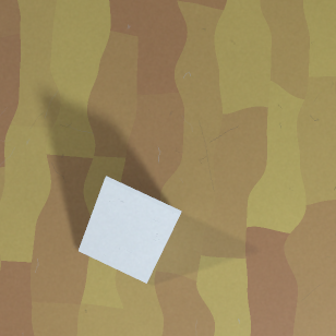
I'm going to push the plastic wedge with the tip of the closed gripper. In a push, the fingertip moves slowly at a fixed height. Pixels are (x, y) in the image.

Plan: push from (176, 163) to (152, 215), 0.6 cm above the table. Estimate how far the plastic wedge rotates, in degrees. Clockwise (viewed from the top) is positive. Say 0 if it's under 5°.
29
